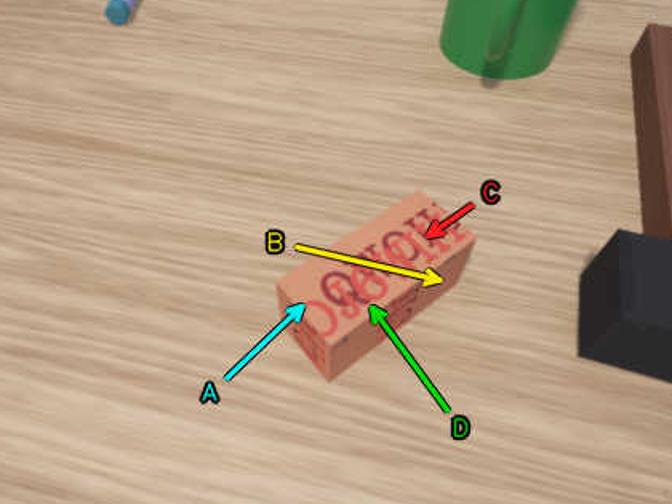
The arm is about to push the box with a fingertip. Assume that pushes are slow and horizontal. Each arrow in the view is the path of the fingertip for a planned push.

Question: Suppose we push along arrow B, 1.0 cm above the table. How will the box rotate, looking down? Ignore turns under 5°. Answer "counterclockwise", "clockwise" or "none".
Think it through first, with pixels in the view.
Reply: The push goes from (296, 247) to (439, 280).
In the view, it goes mostly right.
The center of mass is at (375, 283). Projected to the push's height, it's at (373, 292).
The push's line passes above the center of mass.
Pushing right, above the center of mass, turns it clockwise.
Answer: clockwise
